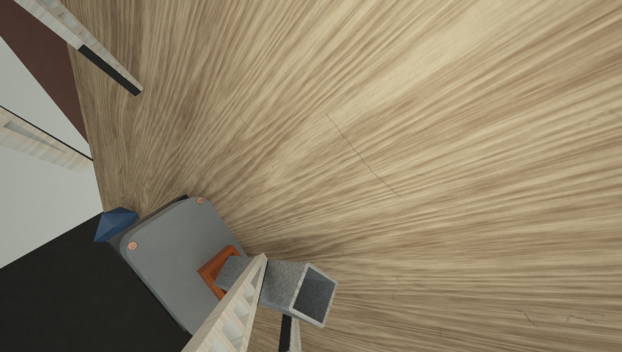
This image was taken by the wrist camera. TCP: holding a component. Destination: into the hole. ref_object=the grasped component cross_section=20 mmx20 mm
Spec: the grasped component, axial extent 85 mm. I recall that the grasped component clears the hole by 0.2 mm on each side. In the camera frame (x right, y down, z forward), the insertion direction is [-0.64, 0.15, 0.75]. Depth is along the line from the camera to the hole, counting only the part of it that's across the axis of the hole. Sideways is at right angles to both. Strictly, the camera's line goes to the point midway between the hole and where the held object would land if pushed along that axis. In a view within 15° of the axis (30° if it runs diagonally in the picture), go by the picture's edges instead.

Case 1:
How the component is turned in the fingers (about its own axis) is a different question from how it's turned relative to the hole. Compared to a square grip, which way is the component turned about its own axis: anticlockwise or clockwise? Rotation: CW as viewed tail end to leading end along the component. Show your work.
Across its leading end, its midline runs from (226, 291) to (241, 261)
Square in the fingers, that would run from (221, 287) to (245, 264)
So it's rolled about 22° anticlockwise
=> Anticlockwise
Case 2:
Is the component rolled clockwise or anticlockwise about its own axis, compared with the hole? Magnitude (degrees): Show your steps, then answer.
Across its leading end, its midline runs from (226, 291) to (241, 261)
Matched to the hole, that would run from (221, 287) to (245, 264)
So it's rolled about 22° anticlockwise
=> Anticlockwise, 22°
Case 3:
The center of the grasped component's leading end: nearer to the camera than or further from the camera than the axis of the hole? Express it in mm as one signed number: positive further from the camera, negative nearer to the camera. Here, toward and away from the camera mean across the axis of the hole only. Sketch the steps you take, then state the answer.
Leading end at (234, 275), hole at (229, 273)
Gap along the axis ≈ 11.9 mm
Pushed straight in, it lands at (226, 273)
Its miss has a component of 2.7 px nearer to the camera
Scale that way ≈ 1.34 px/mm
Offset = 2.7 / 1.34 = 2.0 mm
=> -2.0
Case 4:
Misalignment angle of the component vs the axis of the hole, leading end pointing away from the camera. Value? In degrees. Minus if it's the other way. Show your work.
If it were straight, the component would be seen about 26° from end-on
It's seen about 23° from end-on
Its tail end leans 26 - 23 = 3° nearer to the camera, so its leading end points further from the camera
=> 3
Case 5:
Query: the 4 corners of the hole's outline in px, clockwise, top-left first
(208, 273), (232, 252), (248, 274), (226, 296)
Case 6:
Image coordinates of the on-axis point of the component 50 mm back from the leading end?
(272, 284)
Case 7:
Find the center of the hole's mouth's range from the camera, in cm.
20.7 cm
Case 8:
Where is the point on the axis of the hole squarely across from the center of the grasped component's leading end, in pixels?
(237, 275)
